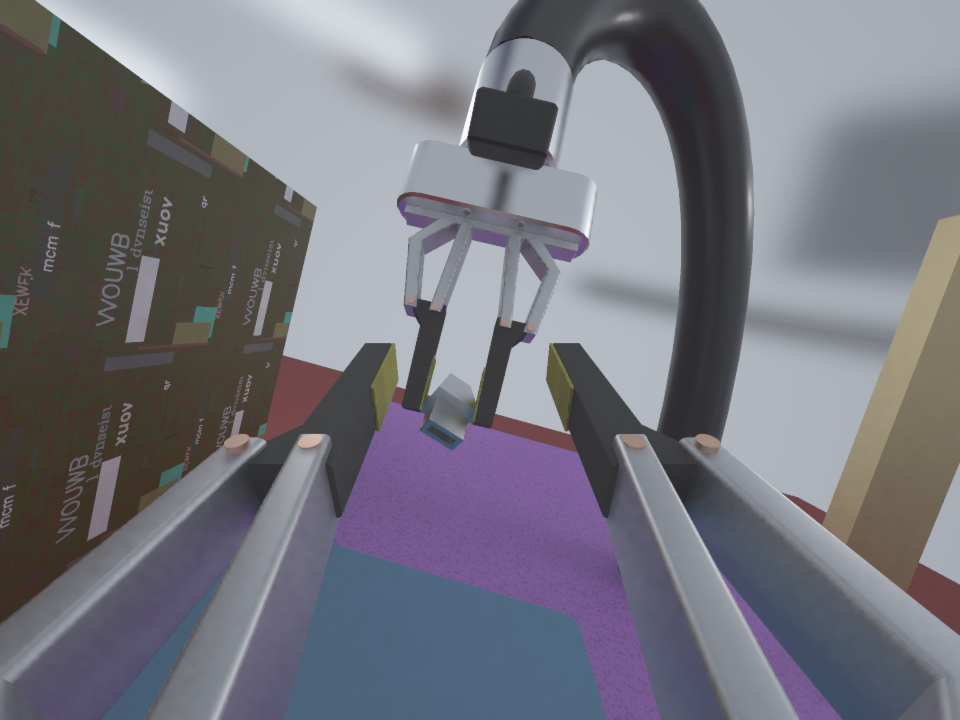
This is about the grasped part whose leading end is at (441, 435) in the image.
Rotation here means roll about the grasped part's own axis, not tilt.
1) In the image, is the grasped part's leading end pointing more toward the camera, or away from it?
toward

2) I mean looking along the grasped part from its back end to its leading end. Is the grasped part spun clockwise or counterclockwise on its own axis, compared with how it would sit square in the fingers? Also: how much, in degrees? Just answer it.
25 degrees counterclockwise
